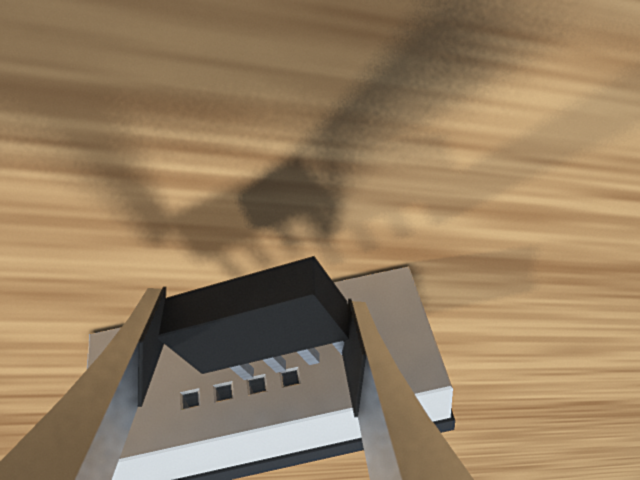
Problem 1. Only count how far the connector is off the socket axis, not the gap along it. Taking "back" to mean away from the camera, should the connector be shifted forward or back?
back

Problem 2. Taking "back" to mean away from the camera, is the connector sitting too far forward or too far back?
too far forward

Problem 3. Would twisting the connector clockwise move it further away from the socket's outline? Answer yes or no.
Yes

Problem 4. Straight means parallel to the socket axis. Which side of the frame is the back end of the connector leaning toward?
Left

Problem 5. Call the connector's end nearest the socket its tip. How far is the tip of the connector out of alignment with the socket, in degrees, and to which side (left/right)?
17 degrees, right

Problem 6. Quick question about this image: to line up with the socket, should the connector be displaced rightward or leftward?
It should be displaced leftward.
